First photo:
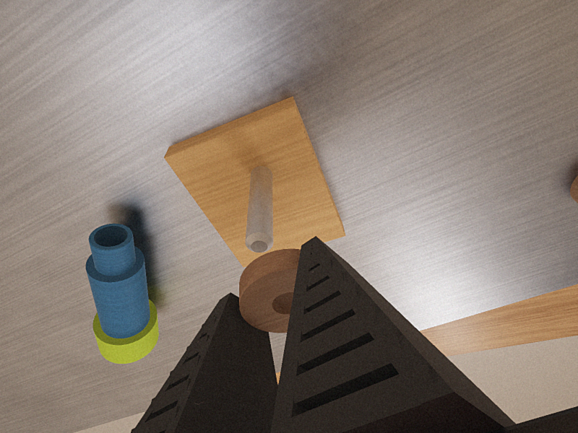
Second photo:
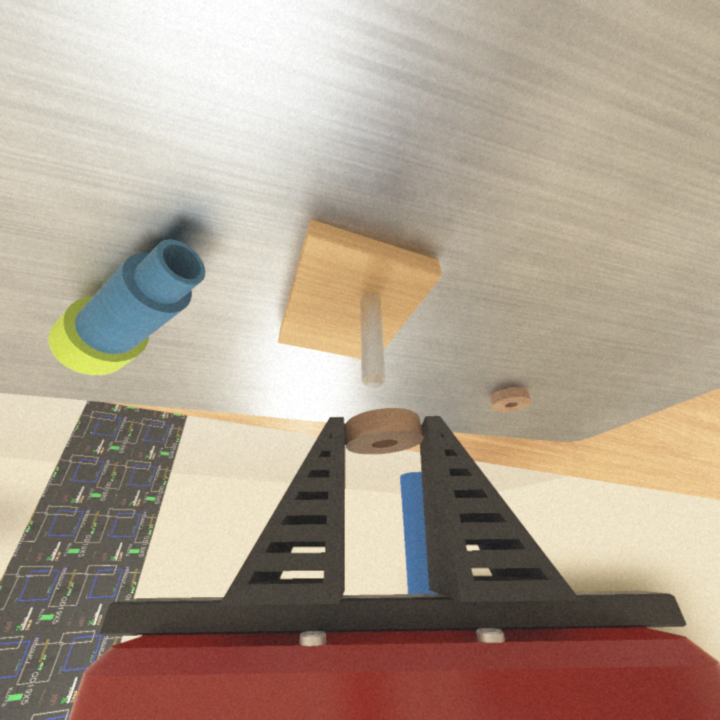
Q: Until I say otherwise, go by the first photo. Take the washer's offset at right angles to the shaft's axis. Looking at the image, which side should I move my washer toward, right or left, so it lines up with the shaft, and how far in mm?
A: Left, 7 mm
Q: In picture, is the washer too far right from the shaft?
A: Yes
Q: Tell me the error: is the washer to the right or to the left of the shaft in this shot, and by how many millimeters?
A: To the right, 7 millimeters
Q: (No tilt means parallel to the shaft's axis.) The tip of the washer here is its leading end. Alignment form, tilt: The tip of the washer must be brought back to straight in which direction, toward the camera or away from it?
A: The tip must be brought back 2° toward the camera.
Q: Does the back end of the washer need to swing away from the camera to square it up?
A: Yes
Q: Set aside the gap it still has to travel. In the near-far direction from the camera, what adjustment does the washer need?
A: Move it nearer the camera.
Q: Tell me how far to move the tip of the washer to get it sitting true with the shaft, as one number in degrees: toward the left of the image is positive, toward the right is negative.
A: -4°
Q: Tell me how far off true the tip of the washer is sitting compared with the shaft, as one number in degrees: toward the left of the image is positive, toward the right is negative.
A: 4°
